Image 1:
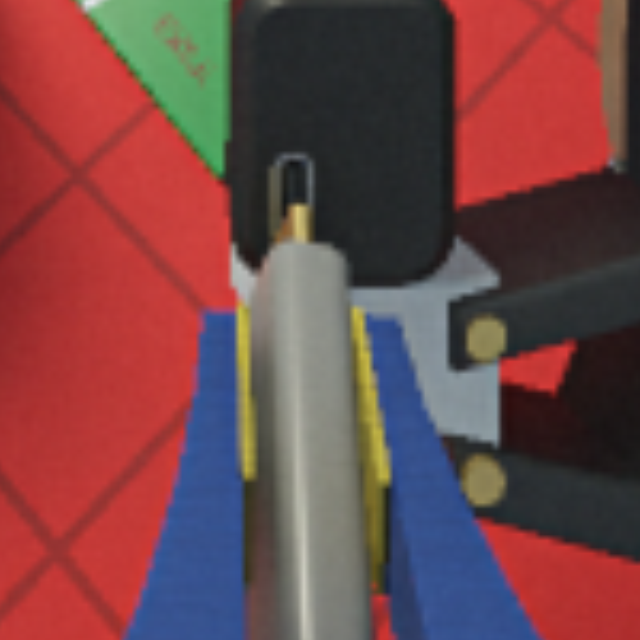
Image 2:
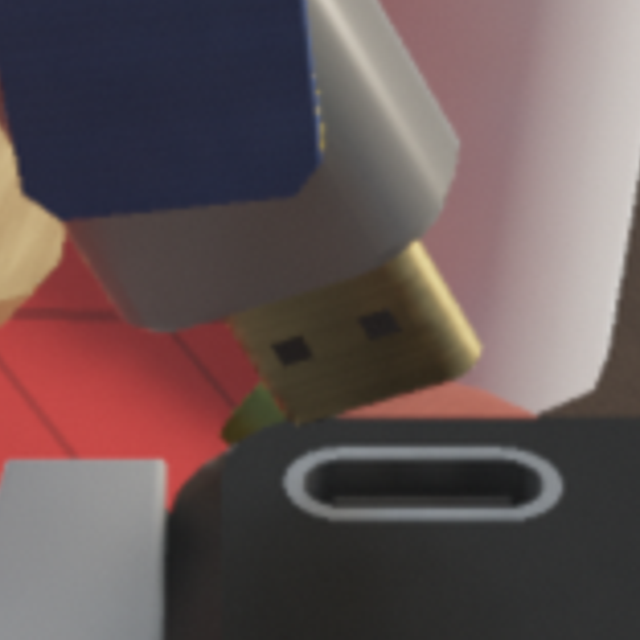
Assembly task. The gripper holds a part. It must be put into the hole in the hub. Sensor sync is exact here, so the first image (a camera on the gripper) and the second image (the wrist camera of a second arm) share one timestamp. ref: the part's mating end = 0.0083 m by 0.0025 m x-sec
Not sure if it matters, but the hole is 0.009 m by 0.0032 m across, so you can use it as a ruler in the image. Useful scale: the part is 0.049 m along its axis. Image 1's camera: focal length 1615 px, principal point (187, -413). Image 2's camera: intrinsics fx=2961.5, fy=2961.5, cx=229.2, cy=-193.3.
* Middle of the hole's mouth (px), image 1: (293, 201)
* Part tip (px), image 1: (292, 229)
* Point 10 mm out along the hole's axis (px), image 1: (300, 236)
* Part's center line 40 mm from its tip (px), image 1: (308, 627)
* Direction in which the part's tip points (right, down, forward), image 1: [0.03, -0.45, 0.89]
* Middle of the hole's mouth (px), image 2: (423, 484)
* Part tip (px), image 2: (384, 385)
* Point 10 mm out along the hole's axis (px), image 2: (430, 251)
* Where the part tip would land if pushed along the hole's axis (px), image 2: (382, 478)
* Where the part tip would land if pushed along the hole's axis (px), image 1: (289, 215)
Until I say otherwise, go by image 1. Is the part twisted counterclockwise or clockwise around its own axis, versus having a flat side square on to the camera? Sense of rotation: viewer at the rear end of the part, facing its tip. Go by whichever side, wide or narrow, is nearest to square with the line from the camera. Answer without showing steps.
Clockwise
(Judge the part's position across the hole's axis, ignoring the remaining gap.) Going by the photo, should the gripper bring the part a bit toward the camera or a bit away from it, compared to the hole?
A bit toward the camera, 1.4 mm.
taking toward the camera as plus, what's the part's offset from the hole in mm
-1.4 mm
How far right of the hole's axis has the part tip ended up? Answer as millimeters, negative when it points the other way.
-0.7
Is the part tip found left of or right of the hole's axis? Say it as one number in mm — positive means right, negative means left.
-0.7
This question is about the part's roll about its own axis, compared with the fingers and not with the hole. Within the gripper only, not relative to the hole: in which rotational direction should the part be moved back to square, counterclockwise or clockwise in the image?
Counterclockwise
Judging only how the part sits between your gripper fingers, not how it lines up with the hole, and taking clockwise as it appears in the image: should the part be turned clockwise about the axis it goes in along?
No
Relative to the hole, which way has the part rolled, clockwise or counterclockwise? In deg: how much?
Clockwise, 15.2°
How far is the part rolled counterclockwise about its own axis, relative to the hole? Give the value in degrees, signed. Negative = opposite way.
-15.2
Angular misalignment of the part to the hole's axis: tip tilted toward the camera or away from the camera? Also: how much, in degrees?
Toward, 27.7°
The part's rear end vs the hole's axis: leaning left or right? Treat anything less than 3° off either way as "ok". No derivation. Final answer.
Left
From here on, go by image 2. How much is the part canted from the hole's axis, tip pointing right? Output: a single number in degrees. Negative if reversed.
+28.7
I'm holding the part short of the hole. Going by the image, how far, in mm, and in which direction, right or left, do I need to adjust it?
1.5 mm, right
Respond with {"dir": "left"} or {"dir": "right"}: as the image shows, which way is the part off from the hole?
{"dir": "left"}
